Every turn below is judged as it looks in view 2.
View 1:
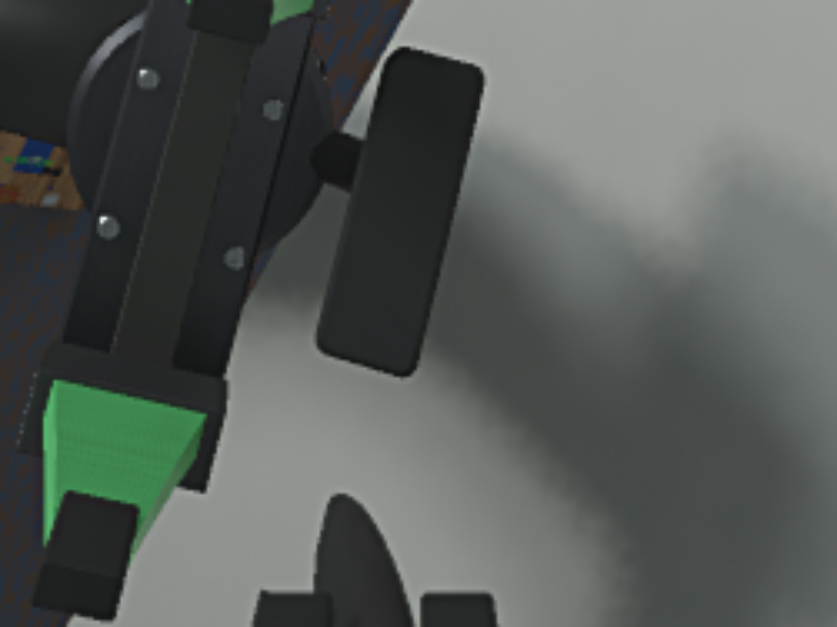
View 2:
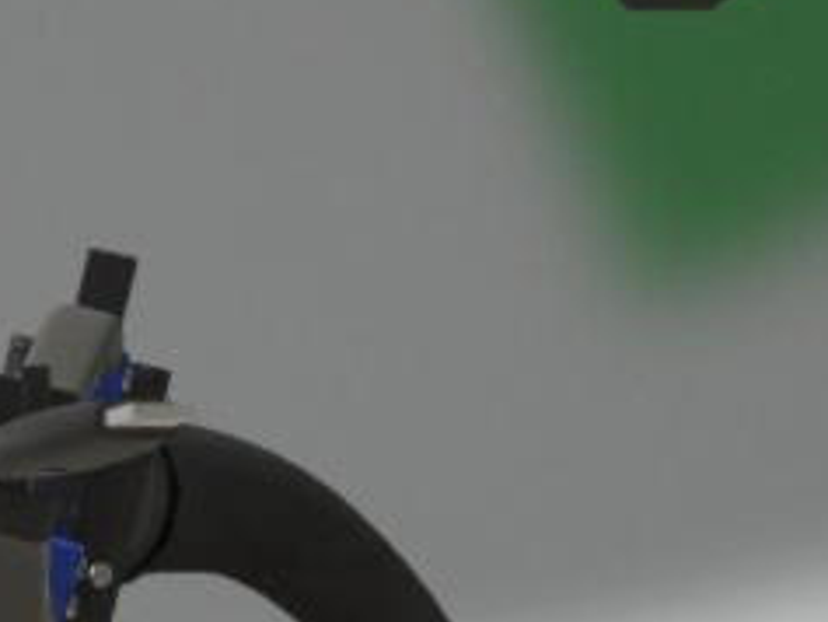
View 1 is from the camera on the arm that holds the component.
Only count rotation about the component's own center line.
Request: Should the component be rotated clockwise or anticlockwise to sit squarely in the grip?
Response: Clockwise
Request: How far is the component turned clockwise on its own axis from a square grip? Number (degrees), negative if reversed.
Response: -14
